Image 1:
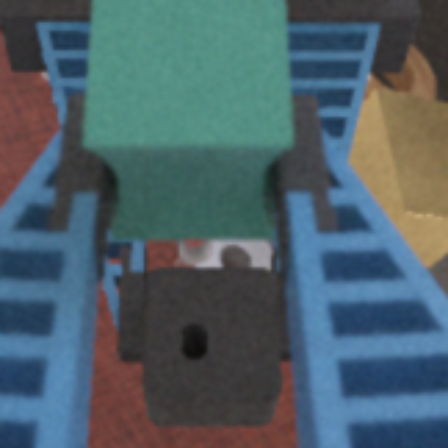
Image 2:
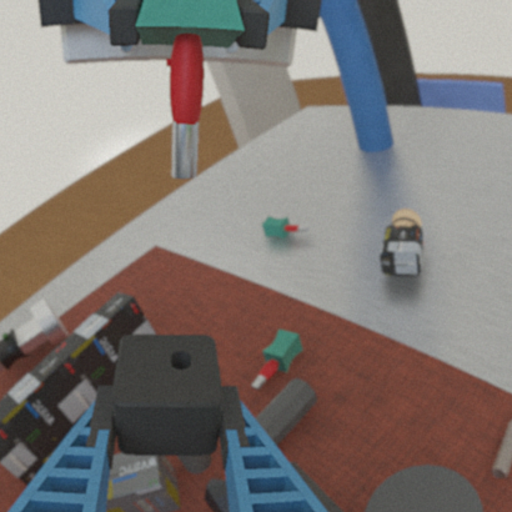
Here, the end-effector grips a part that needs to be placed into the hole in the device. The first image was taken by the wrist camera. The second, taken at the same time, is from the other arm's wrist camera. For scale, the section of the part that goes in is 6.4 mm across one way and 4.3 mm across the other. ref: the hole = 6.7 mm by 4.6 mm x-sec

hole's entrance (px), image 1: (194, 341)
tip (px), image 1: (195, 242)
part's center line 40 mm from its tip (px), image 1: (190, 101)
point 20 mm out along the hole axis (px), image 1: (194, 294)
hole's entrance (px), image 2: (180, 360)
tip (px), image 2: (183, 176)
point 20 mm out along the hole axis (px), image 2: (182, 280)
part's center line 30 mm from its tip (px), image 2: (188, 14)
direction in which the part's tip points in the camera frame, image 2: [-0.02, 0.89, 0.45]
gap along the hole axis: 40.5 mm
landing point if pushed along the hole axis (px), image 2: (180, 356)
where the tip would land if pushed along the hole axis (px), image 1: (194, 349)
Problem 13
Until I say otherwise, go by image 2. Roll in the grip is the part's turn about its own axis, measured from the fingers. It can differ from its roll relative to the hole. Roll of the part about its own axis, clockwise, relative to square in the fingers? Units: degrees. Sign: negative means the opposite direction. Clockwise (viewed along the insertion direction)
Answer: 0
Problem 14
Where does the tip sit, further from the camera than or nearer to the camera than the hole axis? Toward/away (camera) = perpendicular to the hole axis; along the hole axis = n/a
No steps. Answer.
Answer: further
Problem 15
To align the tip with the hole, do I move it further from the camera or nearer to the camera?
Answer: nearer
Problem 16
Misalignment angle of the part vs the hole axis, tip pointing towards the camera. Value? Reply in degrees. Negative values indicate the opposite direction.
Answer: 8
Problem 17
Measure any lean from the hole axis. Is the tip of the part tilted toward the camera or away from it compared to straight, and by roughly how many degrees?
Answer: Toward the camera, 8°
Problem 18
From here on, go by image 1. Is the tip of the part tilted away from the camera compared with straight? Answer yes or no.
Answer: yes
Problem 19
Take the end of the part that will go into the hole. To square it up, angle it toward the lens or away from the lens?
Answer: Toward the lens
